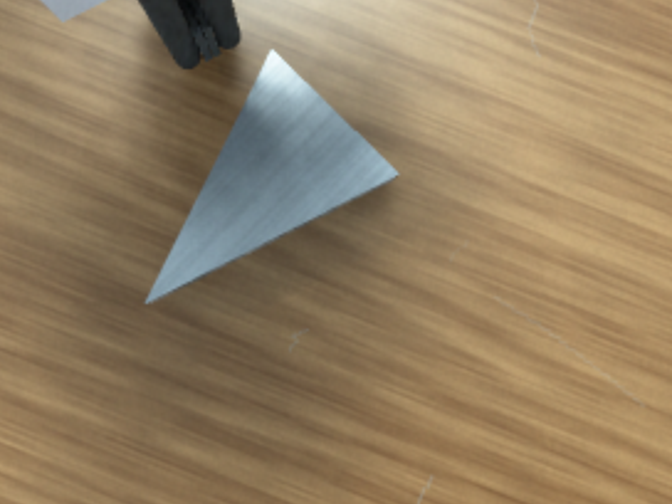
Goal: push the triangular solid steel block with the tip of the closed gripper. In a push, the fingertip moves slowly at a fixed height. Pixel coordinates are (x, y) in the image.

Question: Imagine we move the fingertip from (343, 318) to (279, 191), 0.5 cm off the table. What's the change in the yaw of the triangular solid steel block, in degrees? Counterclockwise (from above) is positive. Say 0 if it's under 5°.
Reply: 0
